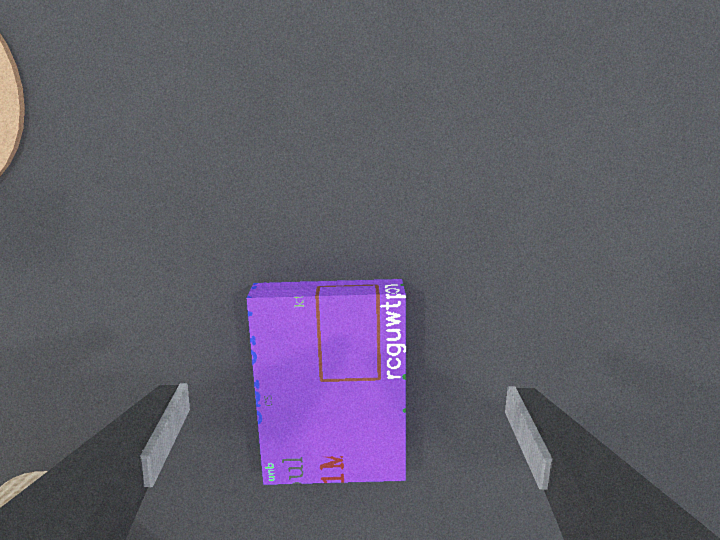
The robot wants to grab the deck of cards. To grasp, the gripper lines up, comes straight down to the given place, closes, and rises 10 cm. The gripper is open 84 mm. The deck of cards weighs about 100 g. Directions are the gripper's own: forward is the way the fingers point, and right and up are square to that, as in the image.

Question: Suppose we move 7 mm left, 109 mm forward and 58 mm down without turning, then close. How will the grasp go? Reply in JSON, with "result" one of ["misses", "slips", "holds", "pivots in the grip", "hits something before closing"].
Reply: {"result": "holds"}

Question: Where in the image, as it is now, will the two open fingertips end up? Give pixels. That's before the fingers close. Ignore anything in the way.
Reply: [243, 386] and [422, 388]

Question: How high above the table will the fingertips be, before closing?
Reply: 11 mm

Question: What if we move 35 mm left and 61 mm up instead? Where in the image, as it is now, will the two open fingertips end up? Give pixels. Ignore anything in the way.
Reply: [16, 164] and [379, 169]

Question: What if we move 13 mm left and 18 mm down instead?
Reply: [144, 454] and [451, 456]

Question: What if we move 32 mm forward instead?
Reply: [215, 343] and [481, 346]
